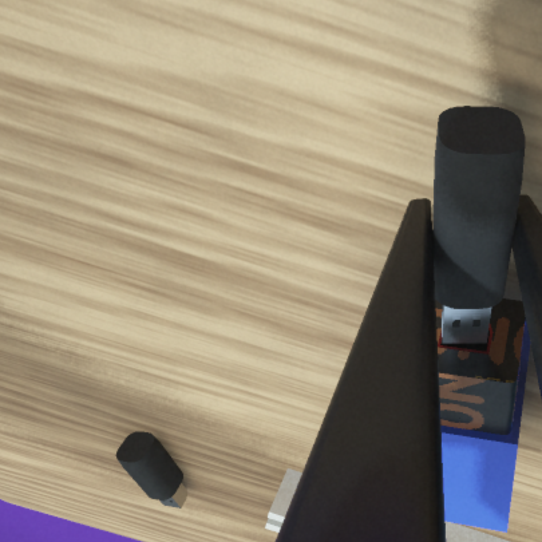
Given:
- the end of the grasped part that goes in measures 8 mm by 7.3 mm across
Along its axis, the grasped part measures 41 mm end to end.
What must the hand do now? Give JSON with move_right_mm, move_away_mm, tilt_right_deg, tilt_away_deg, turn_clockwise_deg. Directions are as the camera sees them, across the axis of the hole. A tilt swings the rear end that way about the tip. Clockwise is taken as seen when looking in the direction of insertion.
{"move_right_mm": 0.7, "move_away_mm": -0.6, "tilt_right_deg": -3, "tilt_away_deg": 1, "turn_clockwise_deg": 14}
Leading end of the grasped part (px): [463, 328]
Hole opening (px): [466, 332]
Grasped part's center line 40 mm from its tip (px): [480, 137]
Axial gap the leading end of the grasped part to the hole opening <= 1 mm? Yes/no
Yes
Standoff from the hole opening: 0.4 mm
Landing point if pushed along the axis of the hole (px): [463, 330]
